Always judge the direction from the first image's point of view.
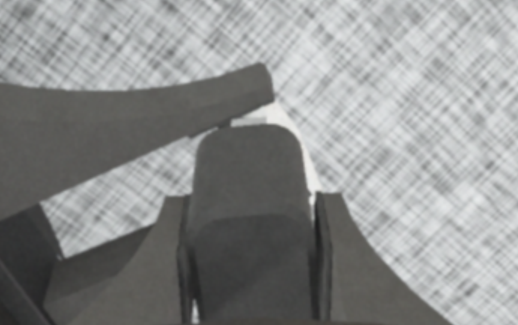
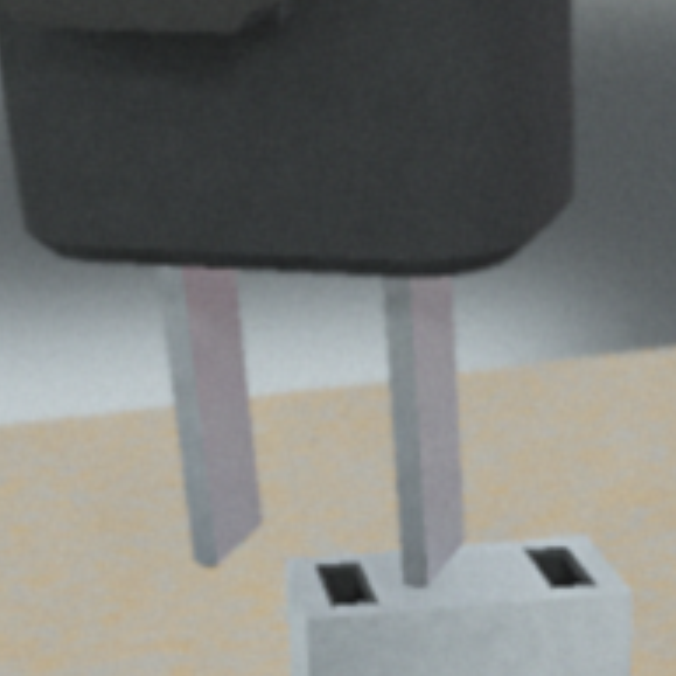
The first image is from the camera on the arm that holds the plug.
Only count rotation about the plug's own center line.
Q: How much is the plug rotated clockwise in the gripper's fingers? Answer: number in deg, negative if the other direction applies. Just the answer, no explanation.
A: -4
